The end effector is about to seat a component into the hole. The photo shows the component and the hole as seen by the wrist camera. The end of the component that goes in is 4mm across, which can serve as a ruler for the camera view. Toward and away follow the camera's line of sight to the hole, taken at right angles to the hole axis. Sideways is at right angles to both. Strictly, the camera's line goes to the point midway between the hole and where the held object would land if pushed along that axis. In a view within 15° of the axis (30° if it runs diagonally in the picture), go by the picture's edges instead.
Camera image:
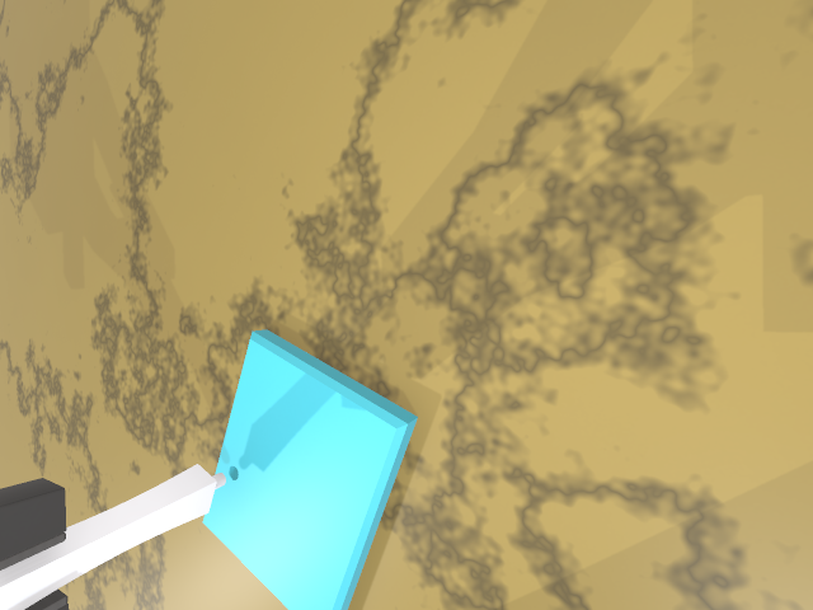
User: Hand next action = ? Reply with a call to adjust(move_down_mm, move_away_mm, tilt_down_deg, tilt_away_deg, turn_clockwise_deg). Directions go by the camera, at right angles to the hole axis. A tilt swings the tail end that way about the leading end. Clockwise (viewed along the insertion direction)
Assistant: adjust(0.0, 0.0, 0, 0, 0)
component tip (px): (221,478)
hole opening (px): (233,473)
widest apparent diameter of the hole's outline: 14 px
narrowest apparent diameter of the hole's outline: 9 px
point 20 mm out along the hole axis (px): (169,504)
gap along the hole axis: 4.2 mm
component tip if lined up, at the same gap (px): (221,478)
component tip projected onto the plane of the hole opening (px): (233,473)
